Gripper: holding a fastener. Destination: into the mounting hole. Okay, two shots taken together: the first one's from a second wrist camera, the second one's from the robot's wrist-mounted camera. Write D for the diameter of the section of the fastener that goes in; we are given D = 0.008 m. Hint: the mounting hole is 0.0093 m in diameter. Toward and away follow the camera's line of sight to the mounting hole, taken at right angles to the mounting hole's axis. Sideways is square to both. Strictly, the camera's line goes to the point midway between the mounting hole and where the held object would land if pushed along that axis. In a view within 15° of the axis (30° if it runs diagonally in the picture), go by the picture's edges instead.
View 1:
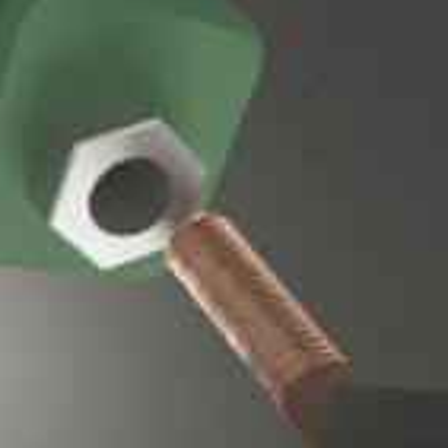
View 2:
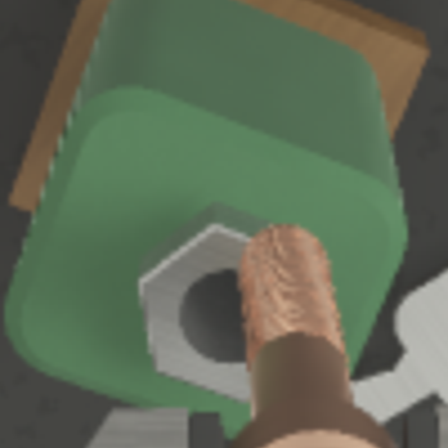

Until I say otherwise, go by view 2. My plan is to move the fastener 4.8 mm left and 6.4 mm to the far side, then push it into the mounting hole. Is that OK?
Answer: Not yet. Swing the fastener's tail end 2° left, pivoting on its leading end. Then make that move, and slide it straight in.
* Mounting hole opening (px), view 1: (130,198)
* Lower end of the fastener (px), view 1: (199,242)
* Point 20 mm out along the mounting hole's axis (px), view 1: (214,300)
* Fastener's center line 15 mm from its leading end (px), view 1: (263,322)
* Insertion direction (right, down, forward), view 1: [-0.52, -0.58, 0.62]
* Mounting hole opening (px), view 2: (229,317)
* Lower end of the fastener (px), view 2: (283,264)
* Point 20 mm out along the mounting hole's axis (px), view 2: (226,402)
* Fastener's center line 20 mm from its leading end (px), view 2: (294,346)
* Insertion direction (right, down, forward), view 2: [-0.10, -0.41, 0.91]
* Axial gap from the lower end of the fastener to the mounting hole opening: 3.2 mm
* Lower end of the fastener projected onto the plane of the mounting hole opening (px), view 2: (283,252)
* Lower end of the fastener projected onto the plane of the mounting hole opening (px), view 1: (186,227)
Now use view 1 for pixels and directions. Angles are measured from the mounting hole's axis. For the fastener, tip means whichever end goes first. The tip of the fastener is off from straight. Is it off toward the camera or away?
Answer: toward
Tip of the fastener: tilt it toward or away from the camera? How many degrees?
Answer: Away, 2°
